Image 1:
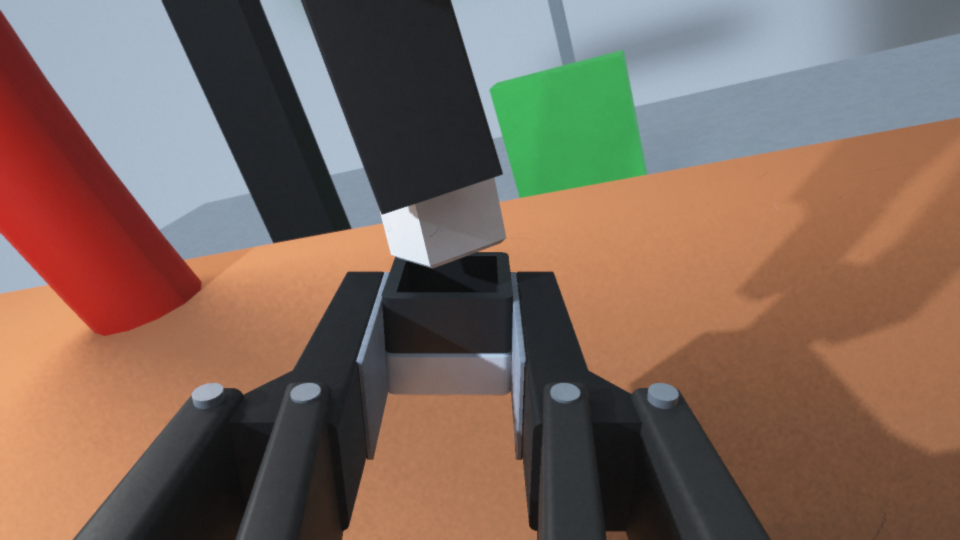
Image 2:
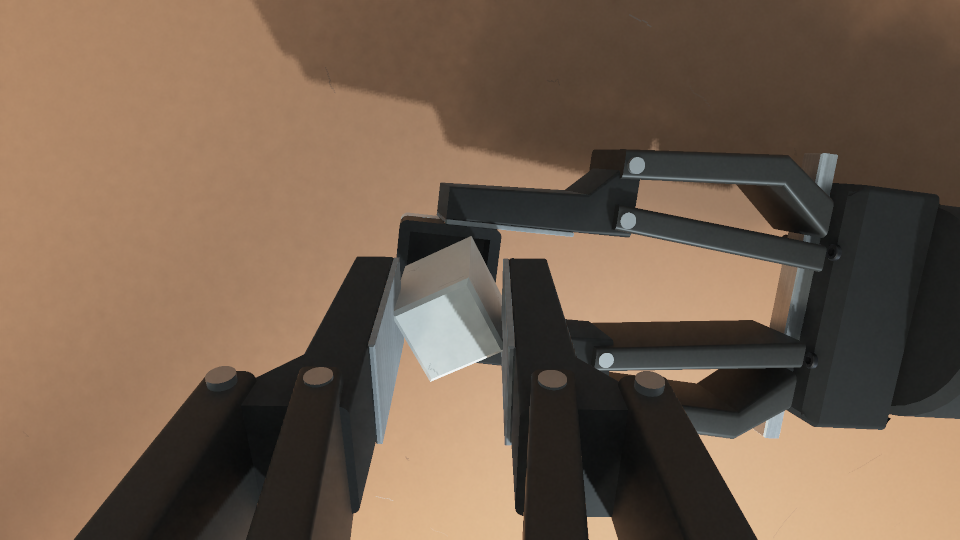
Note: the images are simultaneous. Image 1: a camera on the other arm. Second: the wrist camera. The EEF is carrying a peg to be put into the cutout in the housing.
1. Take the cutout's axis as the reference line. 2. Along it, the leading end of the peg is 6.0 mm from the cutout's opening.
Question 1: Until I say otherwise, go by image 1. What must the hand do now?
Tilt the peg's back end 11.3° to the right and 5.8° toward the viewer, pivoting on its leading end. Twist it 33.2° clockwise, as seen from its back end. Shift the peg 2.0 mm away from the viewer. Then push it straight in.

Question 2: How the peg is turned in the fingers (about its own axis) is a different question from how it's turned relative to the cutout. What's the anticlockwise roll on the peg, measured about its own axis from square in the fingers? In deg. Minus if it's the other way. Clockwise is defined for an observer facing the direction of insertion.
26.3
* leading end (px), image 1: [448, 250]
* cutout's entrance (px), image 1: [449, 273]
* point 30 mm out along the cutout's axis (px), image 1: [447, 138]
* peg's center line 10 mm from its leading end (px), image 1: [438, 206]
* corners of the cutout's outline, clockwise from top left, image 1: [407, 256], [496, 256], [499, 292], [396, 292]
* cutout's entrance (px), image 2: [446, 275]
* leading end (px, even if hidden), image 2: [454, 280]
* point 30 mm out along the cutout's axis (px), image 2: [453, 300]
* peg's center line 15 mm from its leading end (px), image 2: [451, 304]
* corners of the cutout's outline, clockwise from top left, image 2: [410, 231], [490, 239], [480, 317], [402, 310]
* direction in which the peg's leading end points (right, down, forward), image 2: [0.01, -0.36, 0.93]
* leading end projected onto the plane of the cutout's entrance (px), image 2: [453, 276]
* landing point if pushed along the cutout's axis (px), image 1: [448, 276]

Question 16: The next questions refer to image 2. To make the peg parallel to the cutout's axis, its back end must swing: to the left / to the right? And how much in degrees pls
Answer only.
6.4° right

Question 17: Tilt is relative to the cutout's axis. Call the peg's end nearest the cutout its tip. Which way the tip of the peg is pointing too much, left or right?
It points too much to the right.
